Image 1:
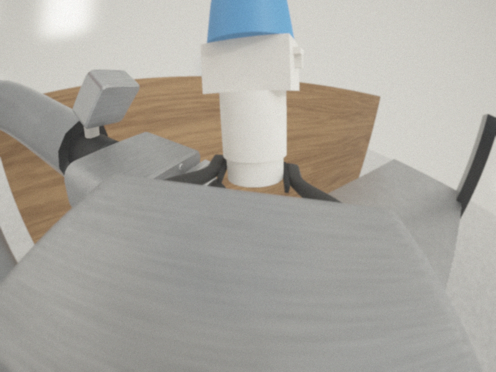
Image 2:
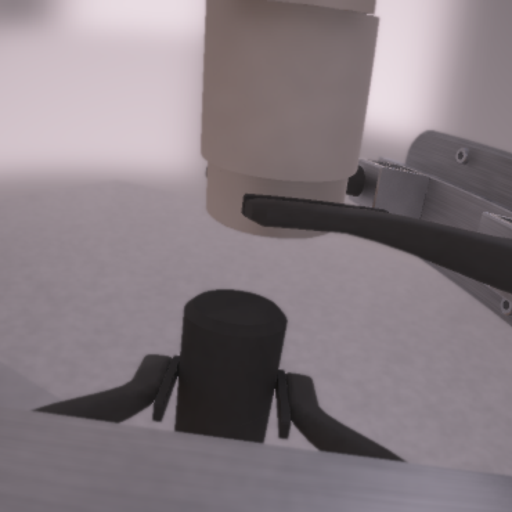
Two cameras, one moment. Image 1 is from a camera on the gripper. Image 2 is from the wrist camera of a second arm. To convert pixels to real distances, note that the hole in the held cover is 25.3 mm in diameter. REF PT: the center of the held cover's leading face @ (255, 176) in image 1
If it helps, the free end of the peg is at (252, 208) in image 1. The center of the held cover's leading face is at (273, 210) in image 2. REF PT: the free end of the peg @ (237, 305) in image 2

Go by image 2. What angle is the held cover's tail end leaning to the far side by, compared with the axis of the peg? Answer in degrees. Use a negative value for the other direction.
-10
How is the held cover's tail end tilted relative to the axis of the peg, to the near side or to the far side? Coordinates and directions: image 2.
Near side
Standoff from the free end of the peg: 24 mm
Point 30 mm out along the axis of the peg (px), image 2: (253, 180)
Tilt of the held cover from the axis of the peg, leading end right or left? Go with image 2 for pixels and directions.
Right
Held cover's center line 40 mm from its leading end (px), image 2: (290, 31)
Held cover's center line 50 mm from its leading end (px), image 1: (252, 82)
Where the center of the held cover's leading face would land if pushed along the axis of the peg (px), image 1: (250, 212)
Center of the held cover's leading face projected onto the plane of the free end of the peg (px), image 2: (259, 307)
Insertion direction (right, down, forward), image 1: [-0.10, 0.87, 0.47]
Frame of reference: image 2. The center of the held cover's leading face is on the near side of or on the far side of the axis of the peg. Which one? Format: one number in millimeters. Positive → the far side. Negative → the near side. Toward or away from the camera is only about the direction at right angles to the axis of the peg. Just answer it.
1
